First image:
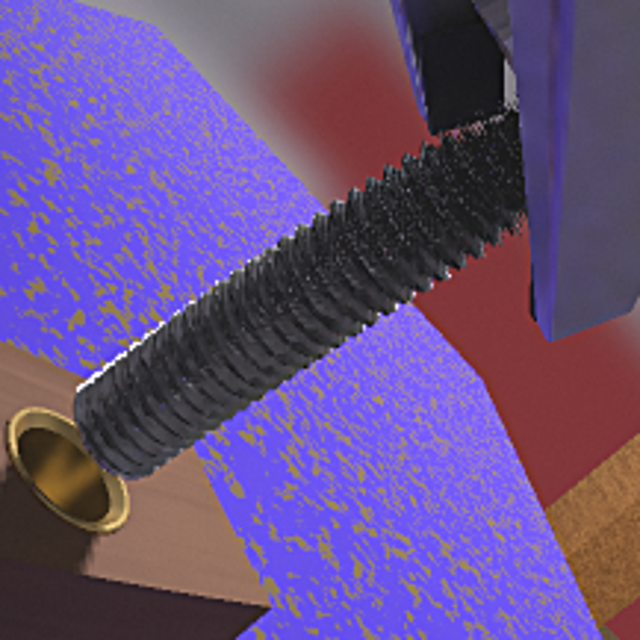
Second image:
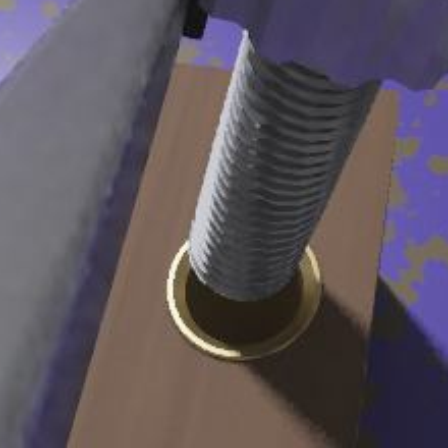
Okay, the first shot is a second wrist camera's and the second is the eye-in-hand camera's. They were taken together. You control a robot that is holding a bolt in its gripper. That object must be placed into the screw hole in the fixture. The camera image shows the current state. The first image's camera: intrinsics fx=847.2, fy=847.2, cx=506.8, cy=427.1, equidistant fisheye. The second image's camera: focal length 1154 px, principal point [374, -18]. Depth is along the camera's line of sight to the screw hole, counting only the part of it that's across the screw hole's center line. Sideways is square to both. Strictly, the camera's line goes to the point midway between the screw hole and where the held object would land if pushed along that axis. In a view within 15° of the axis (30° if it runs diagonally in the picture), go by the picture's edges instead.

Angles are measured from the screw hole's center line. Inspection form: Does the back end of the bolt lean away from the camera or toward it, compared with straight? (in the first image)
The back end leans 8° toward the camera.
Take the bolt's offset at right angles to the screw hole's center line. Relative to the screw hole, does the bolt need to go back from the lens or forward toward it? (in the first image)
Forward toward the lens, 1.0 mm.
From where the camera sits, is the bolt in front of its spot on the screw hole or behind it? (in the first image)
behind
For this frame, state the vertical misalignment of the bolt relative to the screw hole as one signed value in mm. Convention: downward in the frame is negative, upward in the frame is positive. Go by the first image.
-1.1 mm
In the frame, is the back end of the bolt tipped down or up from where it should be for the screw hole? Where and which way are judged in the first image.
down
